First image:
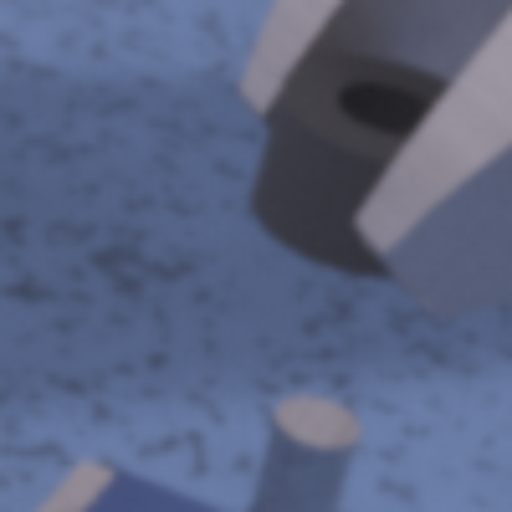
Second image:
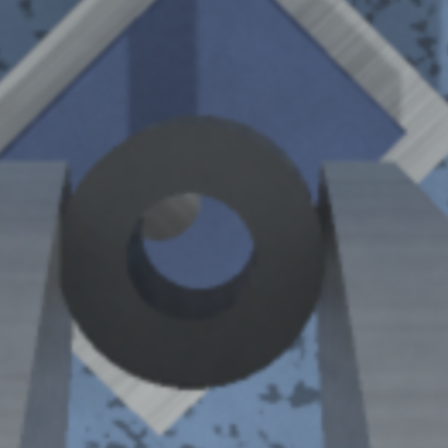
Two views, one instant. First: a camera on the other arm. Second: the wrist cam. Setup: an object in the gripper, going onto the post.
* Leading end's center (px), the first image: (352, 220)
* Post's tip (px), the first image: (318, 422)
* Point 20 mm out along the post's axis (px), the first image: (363, 263)
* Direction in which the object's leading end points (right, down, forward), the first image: [-0.15, 0.78, 0.60]
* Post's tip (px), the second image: (158, 198)
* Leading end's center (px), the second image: (198, 232)
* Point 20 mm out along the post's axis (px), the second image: (151, 226)
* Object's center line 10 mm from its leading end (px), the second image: (192, 250)
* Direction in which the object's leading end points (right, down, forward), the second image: [0.05, -0.03, 1.00]
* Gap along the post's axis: 22.4 mm
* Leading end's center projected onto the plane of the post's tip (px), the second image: (198, 200)
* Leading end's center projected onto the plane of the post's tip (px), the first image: (303, 398)
